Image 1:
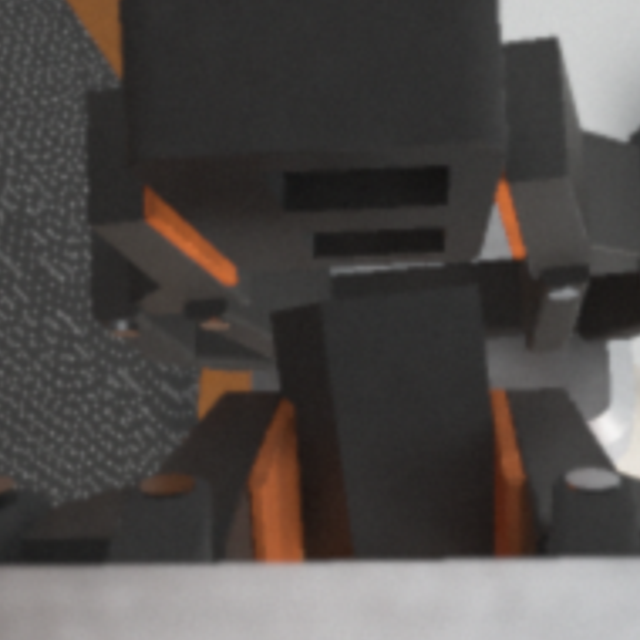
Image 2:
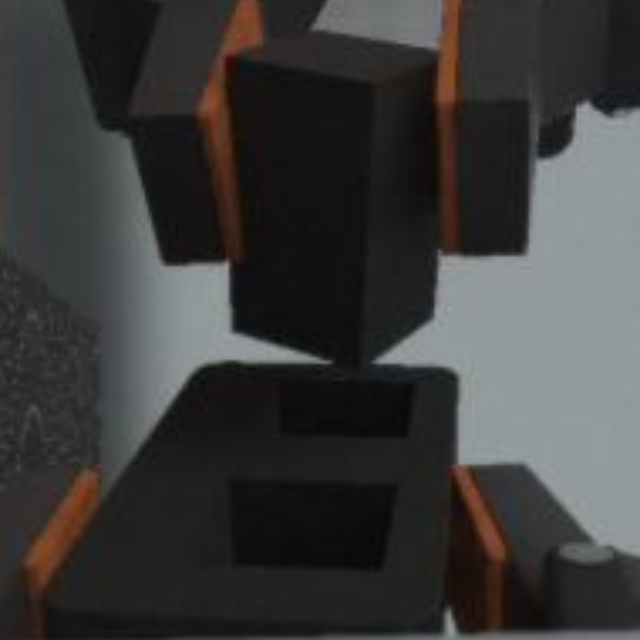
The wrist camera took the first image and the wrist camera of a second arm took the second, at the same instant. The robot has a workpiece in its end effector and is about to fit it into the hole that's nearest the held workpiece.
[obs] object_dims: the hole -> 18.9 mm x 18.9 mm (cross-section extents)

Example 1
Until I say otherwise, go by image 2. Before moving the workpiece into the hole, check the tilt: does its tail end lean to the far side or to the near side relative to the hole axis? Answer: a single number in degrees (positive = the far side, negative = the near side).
-7
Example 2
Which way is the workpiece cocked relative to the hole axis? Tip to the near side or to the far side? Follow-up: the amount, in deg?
far side, 7 degrees
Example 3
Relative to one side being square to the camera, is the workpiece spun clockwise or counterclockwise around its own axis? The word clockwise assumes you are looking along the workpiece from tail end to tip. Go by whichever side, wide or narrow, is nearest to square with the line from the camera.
clockwise
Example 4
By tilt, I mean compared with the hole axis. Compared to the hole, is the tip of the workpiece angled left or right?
Left.
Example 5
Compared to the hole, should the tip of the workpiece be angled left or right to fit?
Right.
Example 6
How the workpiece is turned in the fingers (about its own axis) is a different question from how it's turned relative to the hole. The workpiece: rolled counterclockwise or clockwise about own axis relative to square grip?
clockwise
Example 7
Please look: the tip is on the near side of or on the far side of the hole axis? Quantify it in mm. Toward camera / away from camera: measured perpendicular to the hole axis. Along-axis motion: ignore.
near side, 2.2 mm
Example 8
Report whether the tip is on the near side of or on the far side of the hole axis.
near side
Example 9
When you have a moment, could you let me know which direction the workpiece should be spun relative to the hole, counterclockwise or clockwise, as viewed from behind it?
Counterclockwise
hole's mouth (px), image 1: [361, 190]
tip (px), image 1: [369, 298]
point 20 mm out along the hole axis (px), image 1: [371, 375]
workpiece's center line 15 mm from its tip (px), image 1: [387, 433]
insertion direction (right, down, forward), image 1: [-0.05, -1.00, -0.01]
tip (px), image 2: [334, 325]
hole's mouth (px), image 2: [338, 406]
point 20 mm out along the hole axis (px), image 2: [333, 249]
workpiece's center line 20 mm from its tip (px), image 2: [340, 157]
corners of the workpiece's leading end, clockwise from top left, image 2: [230, 331], [312, 284], [434, 318], [360, 372]
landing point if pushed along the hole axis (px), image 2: [337, 413]
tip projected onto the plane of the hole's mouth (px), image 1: [364, 195]
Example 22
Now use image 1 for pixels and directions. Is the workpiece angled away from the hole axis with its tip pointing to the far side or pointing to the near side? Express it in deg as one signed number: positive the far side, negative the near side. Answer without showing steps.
-6
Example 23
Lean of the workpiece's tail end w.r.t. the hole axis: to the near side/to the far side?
far side
